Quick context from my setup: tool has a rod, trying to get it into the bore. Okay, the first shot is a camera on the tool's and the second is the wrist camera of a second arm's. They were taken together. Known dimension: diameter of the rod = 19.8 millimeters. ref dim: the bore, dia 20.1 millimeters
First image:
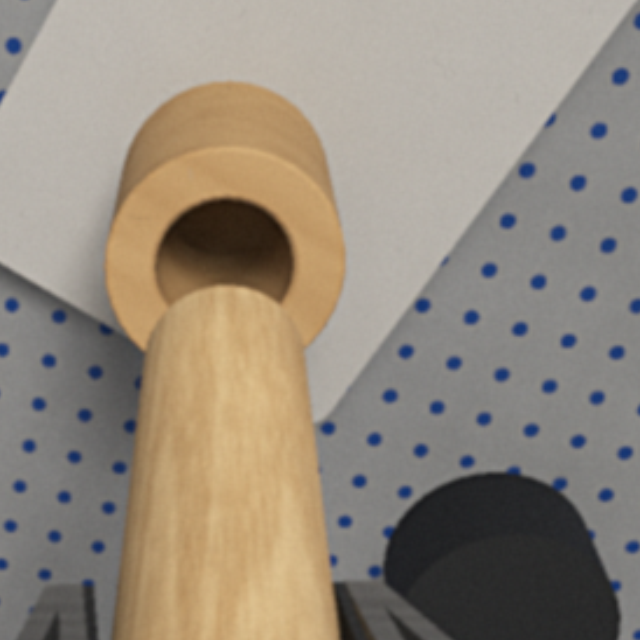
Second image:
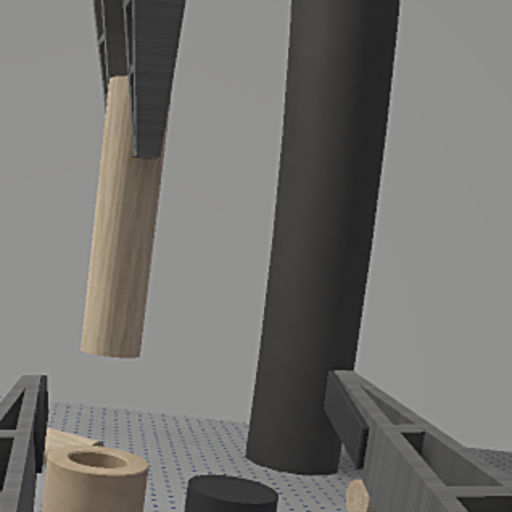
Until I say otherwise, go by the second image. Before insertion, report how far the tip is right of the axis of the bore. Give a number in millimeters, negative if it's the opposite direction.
0
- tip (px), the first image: (224, 363)
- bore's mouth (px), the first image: (223, 269)
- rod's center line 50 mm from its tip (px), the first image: (223, 554)
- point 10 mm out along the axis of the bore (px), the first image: (223, 292)
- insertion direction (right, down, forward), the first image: [0.11, -0.50, 0.86]
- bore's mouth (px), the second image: (98, 458)
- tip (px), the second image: (110, 352)
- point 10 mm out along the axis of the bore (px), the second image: (101, 430)
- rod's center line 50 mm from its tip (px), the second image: (127, 199)
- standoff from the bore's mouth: 37 mm
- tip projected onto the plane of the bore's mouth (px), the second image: (98, 458)
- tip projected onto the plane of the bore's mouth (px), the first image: (224, 269)
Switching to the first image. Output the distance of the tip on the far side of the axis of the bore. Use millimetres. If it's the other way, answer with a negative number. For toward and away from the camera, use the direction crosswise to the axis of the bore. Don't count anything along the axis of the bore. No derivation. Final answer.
0
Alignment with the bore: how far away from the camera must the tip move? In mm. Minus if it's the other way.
0
